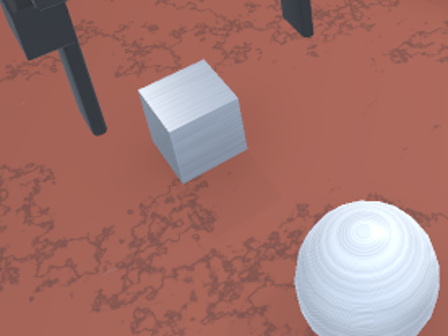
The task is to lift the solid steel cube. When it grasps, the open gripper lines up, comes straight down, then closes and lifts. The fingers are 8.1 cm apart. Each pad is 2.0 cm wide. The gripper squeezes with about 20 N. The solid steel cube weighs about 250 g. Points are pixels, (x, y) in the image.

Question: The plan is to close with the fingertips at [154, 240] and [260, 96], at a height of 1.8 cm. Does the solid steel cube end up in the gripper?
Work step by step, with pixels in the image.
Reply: Way in: clear.
The fingers overlap it by 1.4 cm from their tips.
They meet a corner or a slope.
That's too steep for friction to hold.
Answer: No
